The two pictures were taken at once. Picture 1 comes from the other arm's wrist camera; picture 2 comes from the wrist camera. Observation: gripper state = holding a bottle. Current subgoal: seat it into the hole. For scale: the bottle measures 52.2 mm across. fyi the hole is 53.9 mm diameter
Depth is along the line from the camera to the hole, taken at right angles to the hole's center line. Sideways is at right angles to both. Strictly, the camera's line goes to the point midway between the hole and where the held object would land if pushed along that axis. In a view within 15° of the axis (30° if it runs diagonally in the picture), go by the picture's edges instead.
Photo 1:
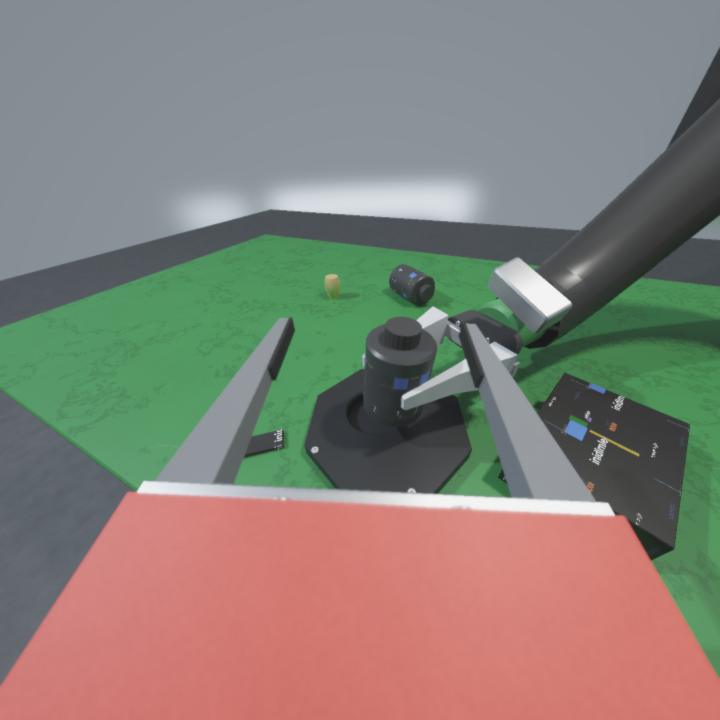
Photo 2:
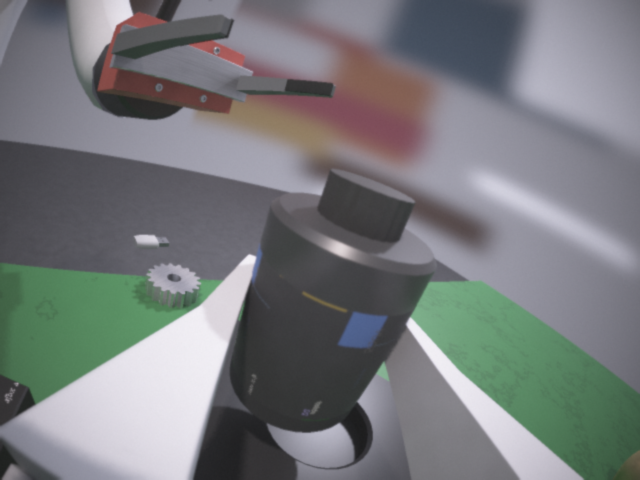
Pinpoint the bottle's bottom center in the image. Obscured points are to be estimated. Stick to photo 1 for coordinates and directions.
[392, 404]
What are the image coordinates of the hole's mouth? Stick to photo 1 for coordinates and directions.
[374, 410]
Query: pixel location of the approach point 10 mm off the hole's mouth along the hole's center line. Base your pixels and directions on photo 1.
[374, 403]
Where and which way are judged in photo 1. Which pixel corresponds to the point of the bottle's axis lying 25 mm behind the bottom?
[395, 384]
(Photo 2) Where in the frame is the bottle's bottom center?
[292, 381]
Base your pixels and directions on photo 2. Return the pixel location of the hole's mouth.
[320, 419]
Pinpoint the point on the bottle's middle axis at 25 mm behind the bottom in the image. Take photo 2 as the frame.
[311, 337]
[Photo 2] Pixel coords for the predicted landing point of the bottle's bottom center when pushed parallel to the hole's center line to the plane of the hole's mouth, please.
[274, 418]
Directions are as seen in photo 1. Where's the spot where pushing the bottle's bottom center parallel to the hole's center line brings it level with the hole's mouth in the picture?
[391, 423]
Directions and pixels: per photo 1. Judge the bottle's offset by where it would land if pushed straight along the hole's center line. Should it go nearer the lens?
No
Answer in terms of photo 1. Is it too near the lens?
Yes
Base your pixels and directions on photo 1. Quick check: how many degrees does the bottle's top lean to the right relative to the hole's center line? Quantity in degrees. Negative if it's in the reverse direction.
4.1
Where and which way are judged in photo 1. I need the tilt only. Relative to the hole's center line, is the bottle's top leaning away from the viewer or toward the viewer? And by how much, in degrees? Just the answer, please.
Toward, 0.2°
